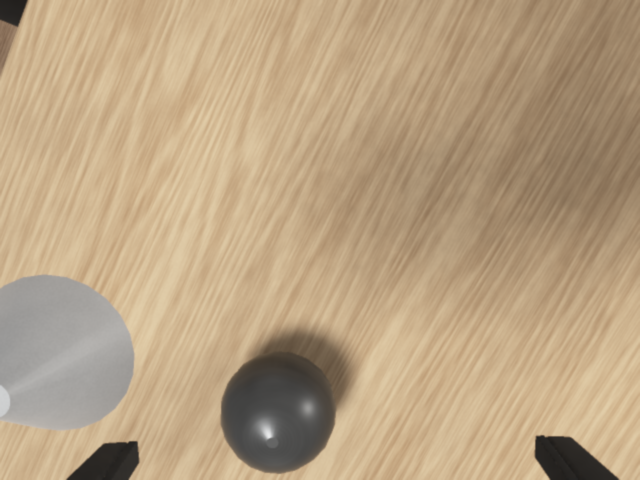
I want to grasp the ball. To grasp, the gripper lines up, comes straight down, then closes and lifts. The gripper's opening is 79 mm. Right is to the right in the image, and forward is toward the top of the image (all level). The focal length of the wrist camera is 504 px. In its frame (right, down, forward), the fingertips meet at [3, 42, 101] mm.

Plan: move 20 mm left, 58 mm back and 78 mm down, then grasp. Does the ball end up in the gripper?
No.
